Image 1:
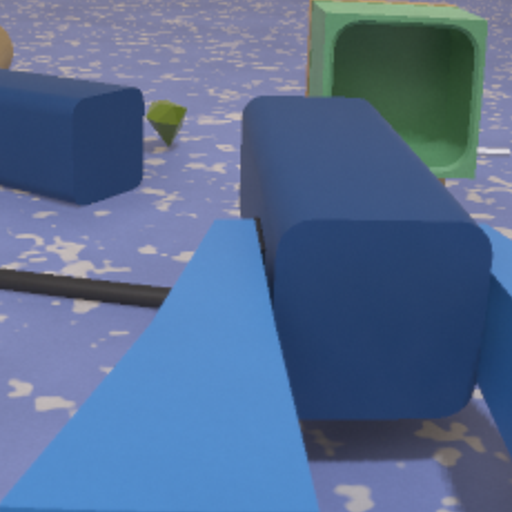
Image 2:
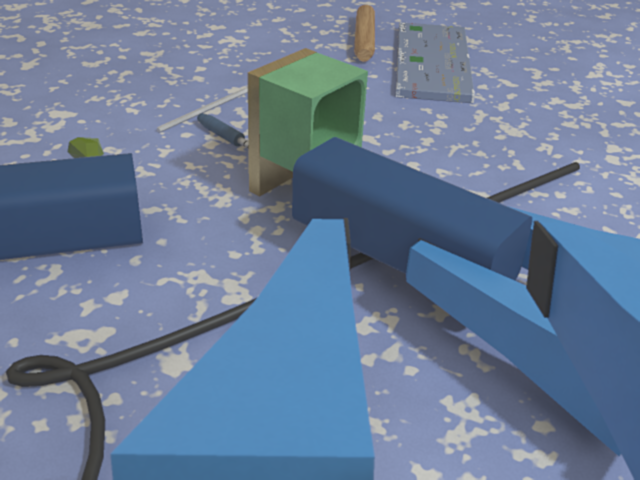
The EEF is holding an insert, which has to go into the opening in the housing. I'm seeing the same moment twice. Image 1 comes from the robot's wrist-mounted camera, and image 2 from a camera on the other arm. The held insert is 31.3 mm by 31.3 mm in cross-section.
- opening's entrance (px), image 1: x=403, y=97
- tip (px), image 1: x=308, y=163
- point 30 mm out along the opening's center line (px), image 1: x=430, y=125
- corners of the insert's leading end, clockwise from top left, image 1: x=242, y=94, x=379, y=98, x=370, y=228, x=238, y=226
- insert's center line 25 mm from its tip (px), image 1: x=322, y=193
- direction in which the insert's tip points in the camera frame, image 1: [-0.01, -0.33, 0.94]
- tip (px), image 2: x=315, y=178
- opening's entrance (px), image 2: x=338, y=124
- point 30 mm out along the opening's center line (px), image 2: x=394, y=148
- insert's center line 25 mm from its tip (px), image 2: x=363, y=199
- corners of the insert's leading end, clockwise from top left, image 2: x=293, y=160, x=339, y=133, x=336, y=194, x=291, y=224
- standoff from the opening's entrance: 6 mm
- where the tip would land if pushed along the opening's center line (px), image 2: x=304, y=173
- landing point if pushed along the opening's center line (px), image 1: x=305, y=156

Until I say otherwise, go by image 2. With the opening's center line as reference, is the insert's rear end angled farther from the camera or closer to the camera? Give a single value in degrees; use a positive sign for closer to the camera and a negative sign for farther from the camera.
-0.8

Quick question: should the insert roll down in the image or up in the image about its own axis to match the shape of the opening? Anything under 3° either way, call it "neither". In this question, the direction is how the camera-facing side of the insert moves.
neither

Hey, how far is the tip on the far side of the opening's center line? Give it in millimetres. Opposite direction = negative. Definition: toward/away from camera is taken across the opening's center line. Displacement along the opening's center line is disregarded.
-10

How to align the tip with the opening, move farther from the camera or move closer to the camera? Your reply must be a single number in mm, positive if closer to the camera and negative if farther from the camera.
-10
